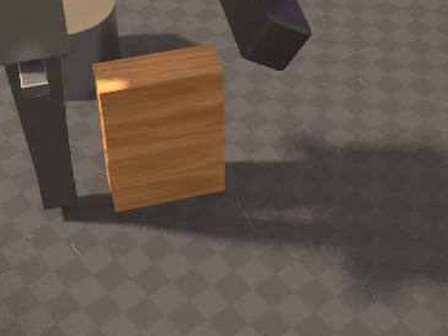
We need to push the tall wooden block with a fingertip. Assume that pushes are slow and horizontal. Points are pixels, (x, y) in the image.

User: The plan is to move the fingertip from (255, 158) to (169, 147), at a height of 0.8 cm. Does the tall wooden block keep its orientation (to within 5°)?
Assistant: No.

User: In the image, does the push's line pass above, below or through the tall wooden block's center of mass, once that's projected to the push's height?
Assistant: Above it
